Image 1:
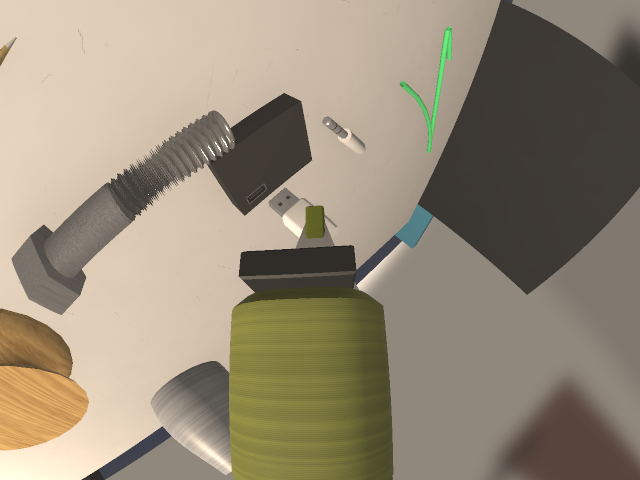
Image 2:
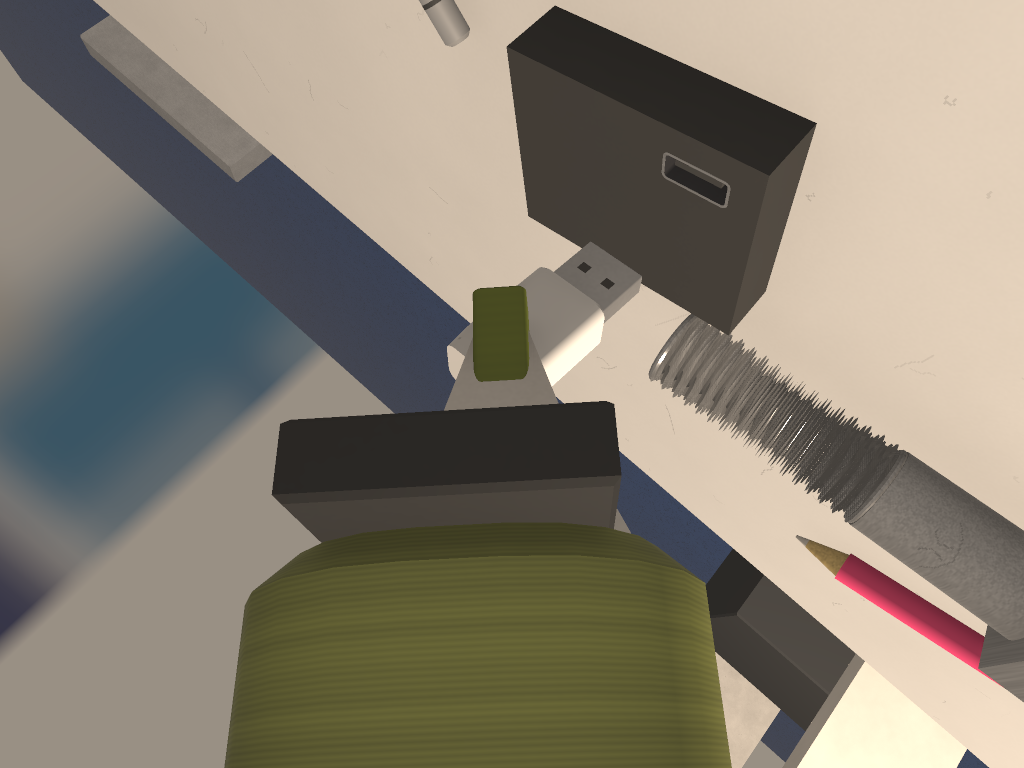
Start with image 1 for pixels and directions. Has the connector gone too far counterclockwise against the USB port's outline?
No
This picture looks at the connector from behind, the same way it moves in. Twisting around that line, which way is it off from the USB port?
Clockwise.
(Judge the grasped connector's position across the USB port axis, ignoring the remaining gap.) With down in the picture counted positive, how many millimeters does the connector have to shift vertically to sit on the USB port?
6.0 mm
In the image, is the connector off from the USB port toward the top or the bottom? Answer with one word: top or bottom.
top
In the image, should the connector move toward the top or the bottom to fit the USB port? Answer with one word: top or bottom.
bottom
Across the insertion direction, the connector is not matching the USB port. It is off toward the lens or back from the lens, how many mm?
Toward the lens, 7.7 mm.
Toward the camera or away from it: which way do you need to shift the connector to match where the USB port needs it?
Away
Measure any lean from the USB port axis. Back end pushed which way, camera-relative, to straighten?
Toward the camera.
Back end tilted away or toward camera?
away
